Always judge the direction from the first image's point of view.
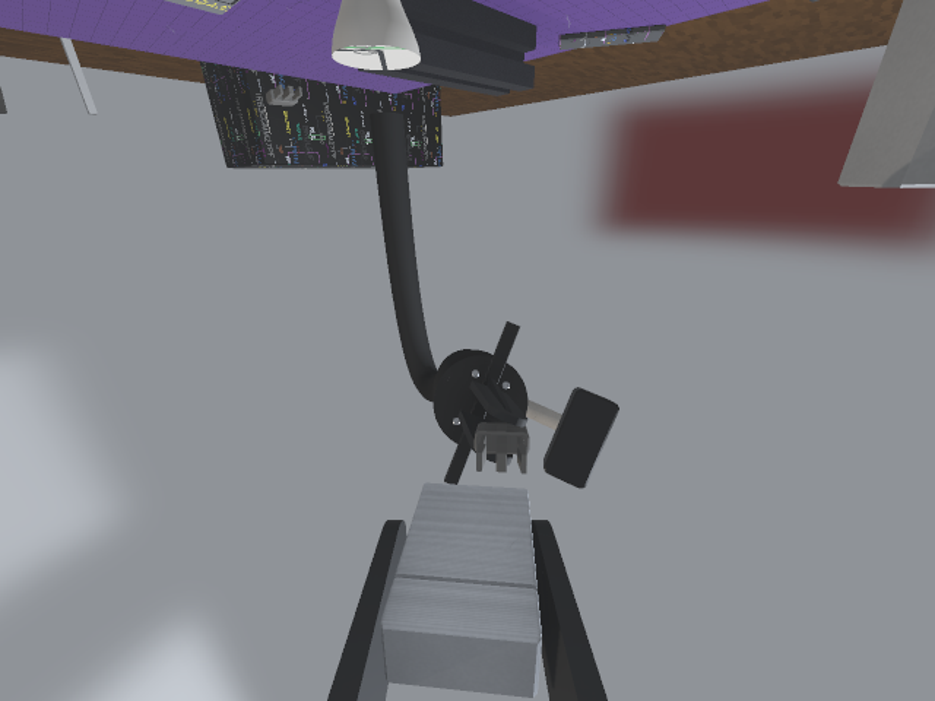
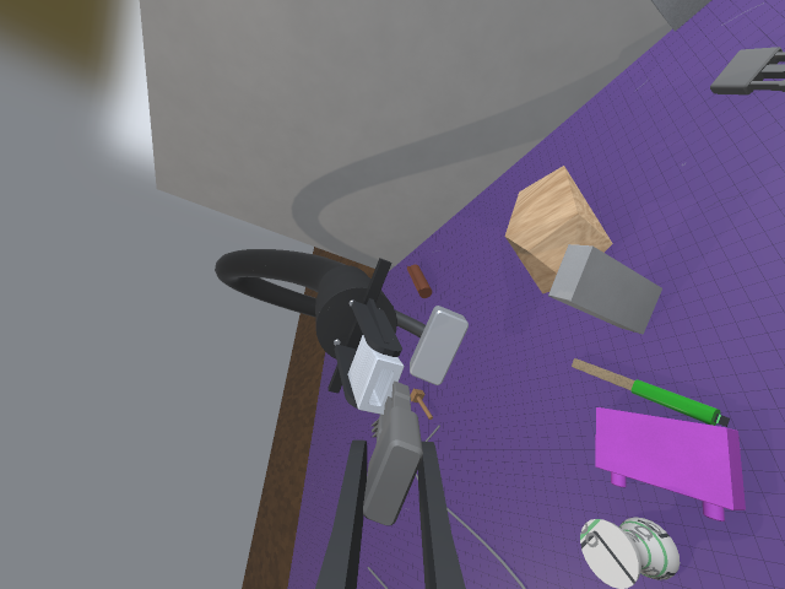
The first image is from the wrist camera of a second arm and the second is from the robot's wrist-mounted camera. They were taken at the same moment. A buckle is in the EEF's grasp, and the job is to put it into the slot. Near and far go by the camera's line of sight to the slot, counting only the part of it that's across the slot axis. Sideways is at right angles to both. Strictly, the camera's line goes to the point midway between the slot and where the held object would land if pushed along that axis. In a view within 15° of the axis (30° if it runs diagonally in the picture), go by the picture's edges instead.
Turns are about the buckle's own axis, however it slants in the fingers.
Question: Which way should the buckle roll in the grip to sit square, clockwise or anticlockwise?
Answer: clockwise
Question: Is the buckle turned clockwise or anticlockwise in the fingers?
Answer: anticlockwise
